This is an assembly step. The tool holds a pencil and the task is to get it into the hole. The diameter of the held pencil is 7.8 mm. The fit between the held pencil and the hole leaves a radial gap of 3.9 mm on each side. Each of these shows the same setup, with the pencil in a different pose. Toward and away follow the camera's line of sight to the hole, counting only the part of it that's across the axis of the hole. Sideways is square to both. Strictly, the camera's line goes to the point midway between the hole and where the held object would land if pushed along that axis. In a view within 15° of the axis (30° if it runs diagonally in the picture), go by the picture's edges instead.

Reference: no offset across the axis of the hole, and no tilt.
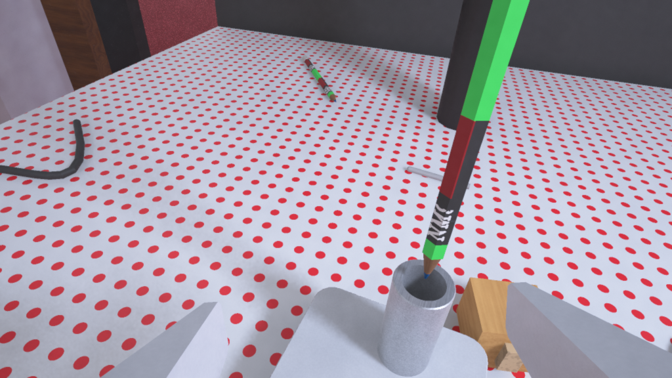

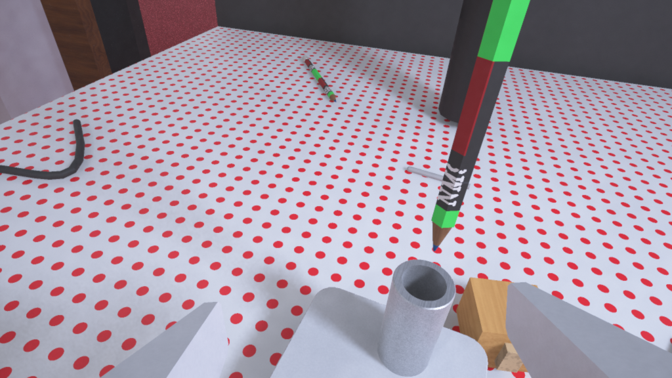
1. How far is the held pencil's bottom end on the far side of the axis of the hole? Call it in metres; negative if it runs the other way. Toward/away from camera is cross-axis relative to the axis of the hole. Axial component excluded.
-0.001
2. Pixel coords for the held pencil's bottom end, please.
[434, 250]

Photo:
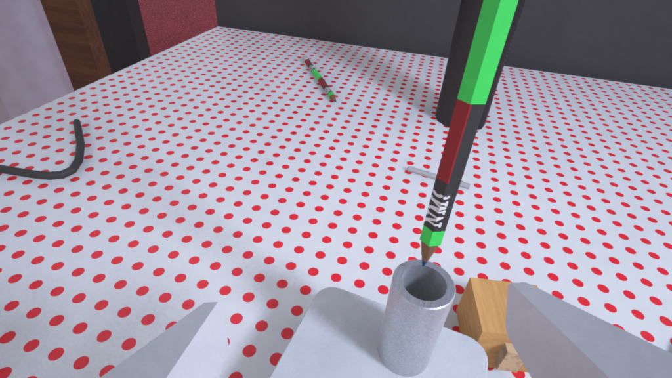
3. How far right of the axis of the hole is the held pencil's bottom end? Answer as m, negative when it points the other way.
-0.002
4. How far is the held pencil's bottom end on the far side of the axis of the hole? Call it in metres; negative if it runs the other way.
0.002
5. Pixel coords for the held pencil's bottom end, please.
[423, 265]

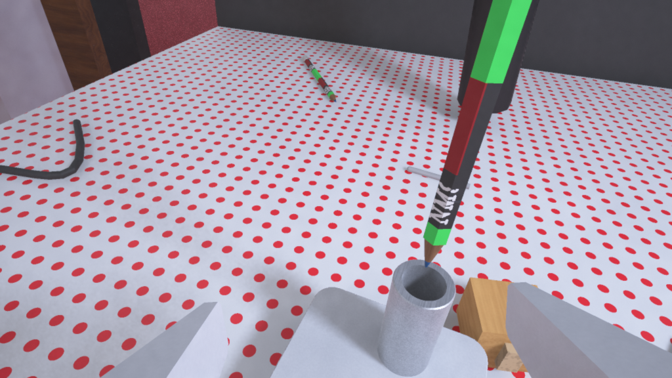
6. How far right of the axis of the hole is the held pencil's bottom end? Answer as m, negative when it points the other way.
-0.001
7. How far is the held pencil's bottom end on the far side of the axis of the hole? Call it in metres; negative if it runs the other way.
-0.006
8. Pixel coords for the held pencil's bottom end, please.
[425, 266]

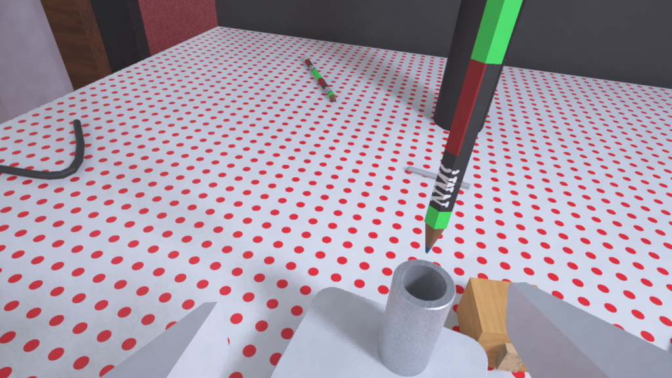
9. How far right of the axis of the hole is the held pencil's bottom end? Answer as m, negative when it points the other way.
-0.002
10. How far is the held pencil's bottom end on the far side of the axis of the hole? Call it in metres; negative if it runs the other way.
-0.001
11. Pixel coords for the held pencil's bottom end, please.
[426, 252]

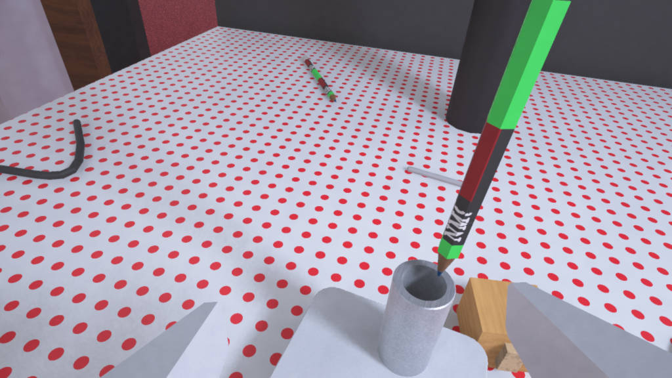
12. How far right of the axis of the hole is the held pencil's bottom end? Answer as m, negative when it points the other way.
0.004
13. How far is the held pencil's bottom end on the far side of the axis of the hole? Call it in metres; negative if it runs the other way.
0.005
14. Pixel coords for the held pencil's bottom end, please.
[438, 275]

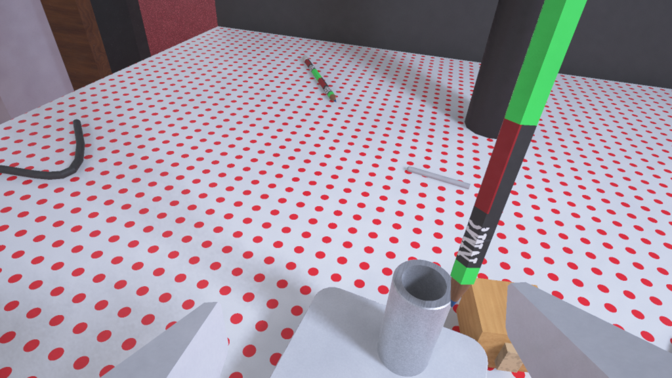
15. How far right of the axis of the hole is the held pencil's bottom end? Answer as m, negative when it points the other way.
0.010
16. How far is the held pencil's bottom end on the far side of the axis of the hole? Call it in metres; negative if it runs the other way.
-0.010
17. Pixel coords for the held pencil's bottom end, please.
[451, 306]

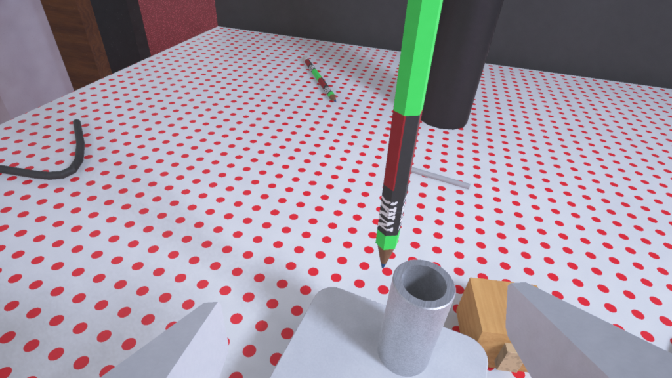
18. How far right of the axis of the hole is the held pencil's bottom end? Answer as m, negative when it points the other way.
-0.015
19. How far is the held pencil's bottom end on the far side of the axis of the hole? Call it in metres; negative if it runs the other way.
0.000
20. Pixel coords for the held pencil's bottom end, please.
[382, 267]
